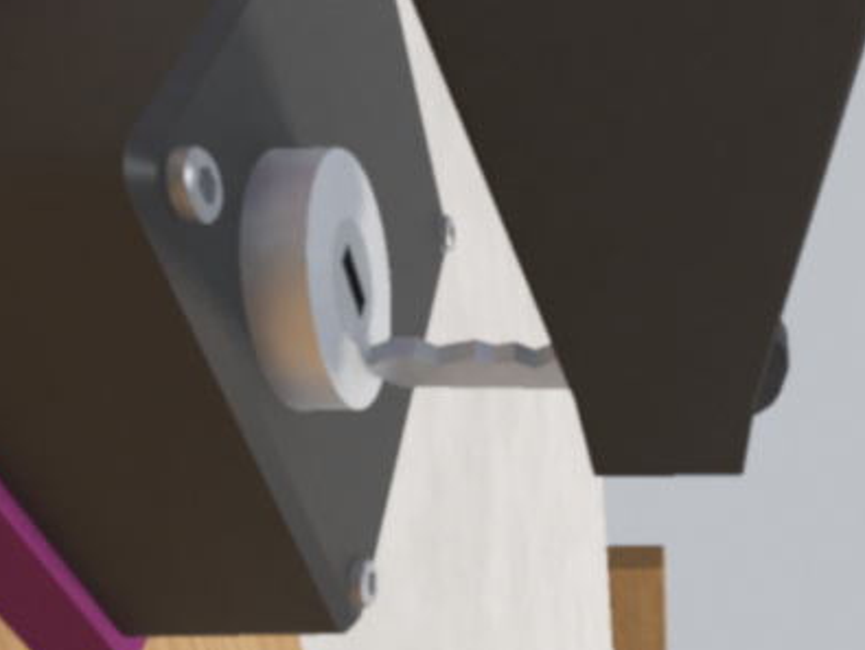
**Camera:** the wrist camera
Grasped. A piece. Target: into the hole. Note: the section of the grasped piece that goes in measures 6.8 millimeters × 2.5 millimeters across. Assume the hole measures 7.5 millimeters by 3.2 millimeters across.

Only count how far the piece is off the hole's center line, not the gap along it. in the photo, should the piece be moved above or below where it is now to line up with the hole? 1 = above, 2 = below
1
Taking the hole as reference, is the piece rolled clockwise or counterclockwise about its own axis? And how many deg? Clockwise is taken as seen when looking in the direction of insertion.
Counterclockwise, 17 degrees
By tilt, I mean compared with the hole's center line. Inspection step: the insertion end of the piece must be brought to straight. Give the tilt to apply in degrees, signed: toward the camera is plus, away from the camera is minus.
-5°
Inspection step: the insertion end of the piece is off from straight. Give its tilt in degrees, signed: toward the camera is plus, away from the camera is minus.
5°
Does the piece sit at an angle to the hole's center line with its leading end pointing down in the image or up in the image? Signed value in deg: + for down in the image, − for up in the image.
-2
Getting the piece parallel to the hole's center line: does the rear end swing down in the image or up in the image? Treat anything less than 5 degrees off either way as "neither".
neither
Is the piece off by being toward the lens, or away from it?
Away from the lens, 3 mm.
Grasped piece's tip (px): x=371, y=361
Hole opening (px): x=353, y=281
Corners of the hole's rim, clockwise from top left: x=347, y=242, x=365, y=300, x=359, y=320, x=341, y=261
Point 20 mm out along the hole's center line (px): x=547, y=278
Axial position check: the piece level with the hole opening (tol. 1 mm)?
Yes
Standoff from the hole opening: 0 mm
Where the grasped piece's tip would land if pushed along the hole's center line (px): x=368, y=361
